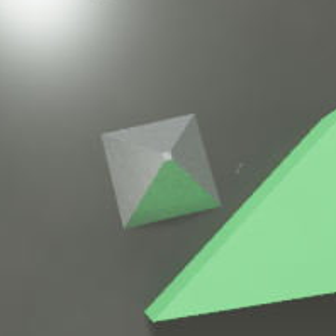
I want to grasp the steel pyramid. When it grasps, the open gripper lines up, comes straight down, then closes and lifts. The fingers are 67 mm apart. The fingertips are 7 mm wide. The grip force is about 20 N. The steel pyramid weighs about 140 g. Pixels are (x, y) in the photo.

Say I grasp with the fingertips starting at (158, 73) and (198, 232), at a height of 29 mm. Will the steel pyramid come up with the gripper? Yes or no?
No
